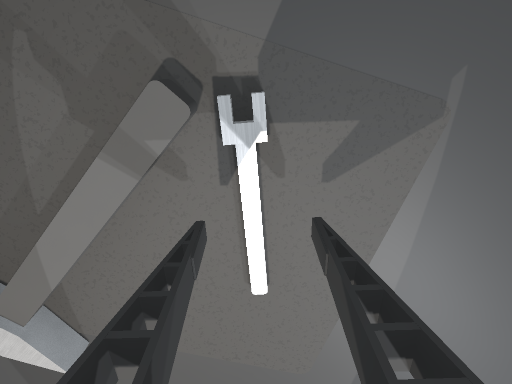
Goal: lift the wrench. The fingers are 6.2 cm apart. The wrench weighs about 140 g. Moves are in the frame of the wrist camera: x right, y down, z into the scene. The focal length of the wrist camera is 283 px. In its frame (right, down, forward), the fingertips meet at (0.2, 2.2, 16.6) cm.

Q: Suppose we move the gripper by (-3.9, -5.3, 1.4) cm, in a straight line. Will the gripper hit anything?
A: Yes.

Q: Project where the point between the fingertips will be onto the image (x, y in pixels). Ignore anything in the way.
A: (196, 142)

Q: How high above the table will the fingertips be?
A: 0.9 cm
